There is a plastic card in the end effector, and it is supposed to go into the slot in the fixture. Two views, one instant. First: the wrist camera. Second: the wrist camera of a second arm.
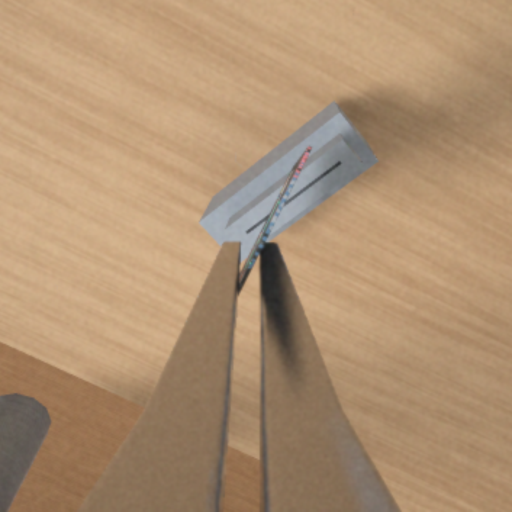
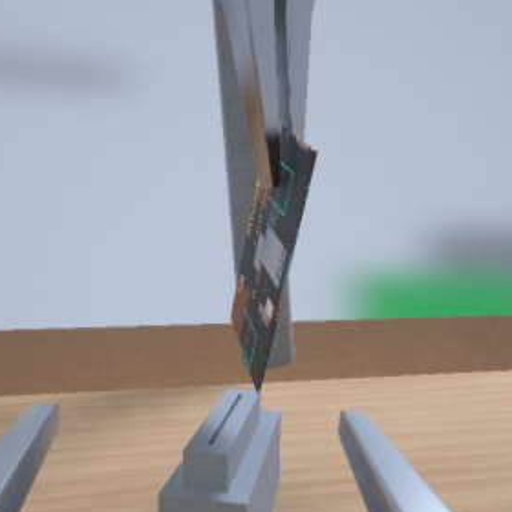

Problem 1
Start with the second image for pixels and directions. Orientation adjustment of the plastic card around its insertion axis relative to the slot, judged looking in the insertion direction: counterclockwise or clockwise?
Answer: clockwise

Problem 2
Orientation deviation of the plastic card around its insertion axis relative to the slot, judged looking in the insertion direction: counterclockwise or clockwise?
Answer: counterclockwise

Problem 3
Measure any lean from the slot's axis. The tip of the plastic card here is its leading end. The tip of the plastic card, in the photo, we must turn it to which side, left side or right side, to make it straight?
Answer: right

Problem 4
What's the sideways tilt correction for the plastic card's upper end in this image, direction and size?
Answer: Left, 10°

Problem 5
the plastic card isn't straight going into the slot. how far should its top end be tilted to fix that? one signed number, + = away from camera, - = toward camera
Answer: +18°

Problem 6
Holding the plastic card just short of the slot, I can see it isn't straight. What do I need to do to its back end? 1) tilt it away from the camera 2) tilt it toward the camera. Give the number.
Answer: 1

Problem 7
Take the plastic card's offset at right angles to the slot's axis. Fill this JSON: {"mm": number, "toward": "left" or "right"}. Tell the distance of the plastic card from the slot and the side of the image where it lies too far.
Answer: {"mm": 6.0, "toward": "right"}

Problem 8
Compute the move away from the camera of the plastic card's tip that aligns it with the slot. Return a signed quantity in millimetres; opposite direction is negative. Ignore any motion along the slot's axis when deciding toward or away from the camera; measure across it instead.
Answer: -9.7

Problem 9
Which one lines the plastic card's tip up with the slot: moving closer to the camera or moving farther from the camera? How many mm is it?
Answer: Closer, 9.7 mm

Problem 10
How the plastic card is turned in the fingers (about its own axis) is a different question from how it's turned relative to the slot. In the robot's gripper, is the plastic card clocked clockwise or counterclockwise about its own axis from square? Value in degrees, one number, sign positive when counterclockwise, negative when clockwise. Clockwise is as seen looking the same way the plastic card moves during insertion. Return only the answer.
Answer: -25

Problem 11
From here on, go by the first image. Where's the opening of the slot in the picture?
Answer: x=292, y=198

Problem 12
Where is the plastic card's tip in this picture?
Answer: x=264, y=226

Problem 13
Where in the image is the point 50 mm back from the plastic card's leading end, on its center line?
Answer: x=260, y=240

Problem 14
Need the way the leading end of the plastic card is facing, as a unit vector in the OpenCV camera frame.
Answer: [-0.01, 0.06, 1.00]

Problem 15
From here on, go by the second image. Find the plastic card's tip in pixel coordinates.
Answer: x=243, y=352

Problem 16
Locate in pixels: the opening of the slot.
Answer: x=227, y=416

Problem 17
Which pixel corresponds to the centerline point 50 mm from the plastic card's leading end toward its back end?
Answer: x=268, y=235

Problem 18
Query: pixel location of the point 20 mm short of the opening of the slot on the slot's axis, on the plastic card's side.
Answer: x=227, y=366

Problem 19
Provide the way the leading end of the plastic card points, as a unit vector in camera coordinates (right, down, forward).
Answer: [-0.18, 0.87, 0.45]

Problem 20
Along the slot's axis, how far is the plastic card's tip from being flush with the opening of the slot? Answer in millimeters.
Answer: 22.8 mm

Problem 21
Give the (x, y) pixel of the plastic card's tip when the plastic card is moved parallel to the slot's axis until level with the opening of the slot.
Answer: x=242, y=407

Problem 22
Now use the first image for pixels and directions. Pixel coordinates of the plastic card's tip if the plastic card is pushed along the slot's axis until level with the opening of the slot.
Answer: x=268, y=205
